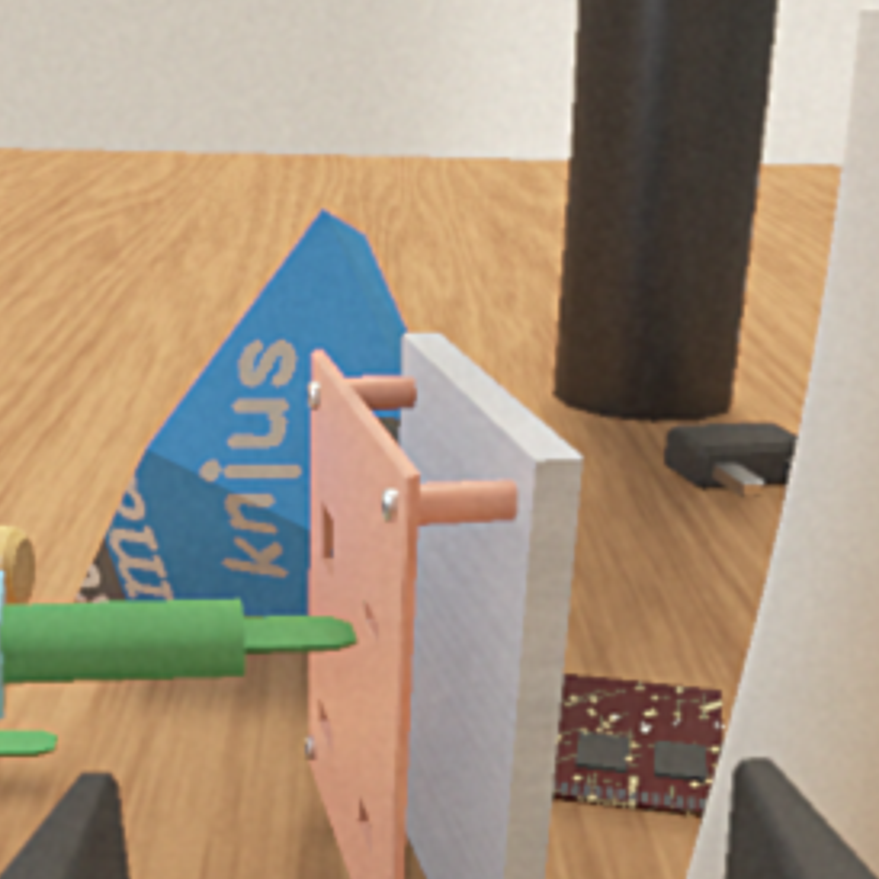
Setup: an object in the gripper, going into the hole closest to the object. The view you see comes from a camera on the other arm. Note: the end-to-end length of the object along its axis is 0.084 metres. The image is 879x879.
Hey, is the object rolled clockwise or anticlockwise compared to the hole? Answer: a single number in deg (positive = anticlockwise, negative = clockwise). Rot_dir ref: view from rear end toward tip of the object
-3
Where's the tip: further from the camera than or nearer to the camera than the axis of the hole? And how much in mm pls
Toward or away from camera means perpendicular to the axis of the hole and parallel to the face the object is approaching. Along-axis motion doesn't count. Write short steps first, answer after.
Tip at [354, 634], hole at [371, 621]
Gap along the axis ≈ 3.0 mm
Pushed straight in, it lands at [377, 633]
Its miss has a component of 5.6 px nearer to the camera
Scale that way ≈ 1.56 px/mm
Offset = 5.6 / 1.56 = 3.6 mm
Answer: Nearer, 3.6 mm
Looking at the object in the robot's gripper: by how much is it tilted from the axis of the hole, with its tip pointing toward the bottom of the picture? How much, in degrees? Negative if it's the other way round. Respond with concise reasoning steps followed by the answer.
Tip at [354, 634]
30 mm back along its center line: [120, 641]
If it were straight, that would be at [120, 649]
The difference has a component of 8.2 px toward the top of the picture
At about 7.95 px/mm, that's 8.2 / 7.95 = 1.0 mm
Its rear end leans asin(1.0 / 30) = 2° that way, so its tip points toward the bottom of the picture
Answer: +2
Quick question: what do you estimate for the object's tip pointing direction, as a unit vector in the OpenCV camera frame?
[0.99, -0.03, 0.16]
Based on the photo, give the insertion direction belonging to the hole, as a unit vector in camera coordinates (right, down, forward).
[0.98, -0.07, 0.18]
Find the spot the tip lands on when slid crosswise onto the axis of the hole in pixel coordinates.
[348, 623]
